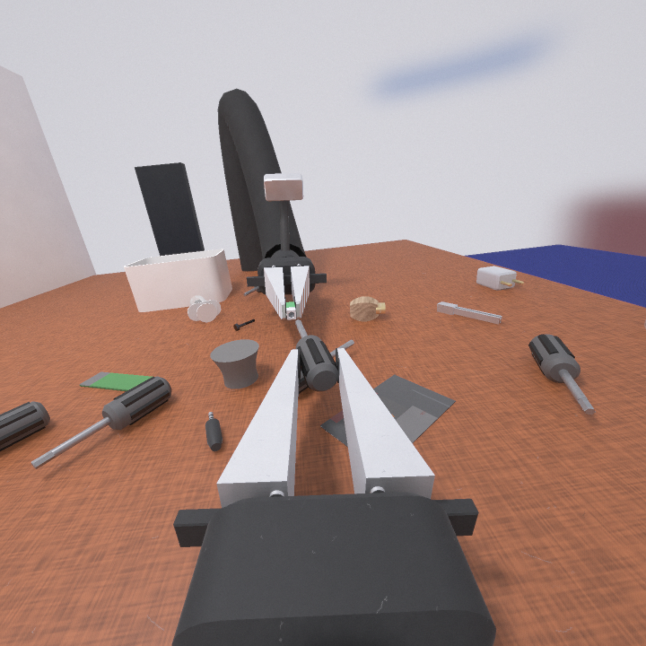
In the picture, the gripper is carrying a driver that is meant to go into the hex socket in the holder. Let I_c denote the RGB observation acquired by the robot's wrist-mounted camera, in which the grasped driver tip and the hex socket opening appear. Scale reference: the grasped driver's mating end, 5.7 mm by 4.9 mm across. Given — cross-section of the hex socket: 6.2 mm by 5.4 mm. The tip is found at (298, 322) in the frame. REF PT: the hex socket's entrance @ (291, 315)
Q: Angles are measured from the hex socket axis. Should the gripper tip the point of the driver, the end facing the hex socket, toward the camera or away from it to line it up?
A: Away from it
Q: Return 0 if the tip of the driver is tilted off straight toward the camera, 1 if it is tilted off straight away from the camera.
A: 0
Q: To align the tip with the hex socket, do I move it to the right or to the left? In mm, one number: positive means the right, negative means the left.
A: -5.1
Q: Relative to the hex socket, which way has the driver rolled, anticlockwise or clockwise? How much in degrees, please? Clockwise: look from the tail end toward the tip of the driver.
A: Unclear from this view: somewhere between 25.0° clockwise and 17.0° anticlockwise. A closer look or another angle would help.
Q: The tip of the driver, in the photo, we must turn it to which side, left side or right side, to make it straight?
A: right
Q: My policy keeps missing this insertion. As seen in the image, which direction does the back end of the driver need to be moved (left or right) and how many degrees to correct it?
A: Left, 6.9 degrees
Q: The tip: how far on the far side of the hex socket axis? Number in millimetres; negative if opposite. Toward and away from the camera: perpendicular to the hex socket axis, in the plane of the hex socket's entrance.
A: 4.8
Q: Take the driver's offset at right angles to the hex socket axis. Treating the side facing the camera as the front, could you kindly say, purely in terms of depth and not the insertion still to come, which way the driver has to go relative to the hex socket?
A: Toward the front
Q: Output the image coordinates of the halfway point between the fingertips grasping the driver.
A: (317, 358)
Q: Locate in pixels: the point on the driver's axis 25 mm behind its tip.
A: (303, 334)
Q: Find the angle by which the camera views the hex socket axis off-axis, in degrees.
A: 22.3
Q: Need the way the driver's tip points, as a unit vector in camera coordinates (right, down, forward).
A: [-0.25, -0.40, 0.88]
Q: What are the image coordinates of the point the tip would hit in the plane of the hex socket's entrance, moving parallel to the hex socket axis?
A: (297, 318)
